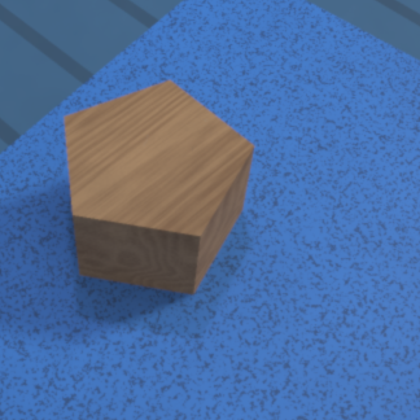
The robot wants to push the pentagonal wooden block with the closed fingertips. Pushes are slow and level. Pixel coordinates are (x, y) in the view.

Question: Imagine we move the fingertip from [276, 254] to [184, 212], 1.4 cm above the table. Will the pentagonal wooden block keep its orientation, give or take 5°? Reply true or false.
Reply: true
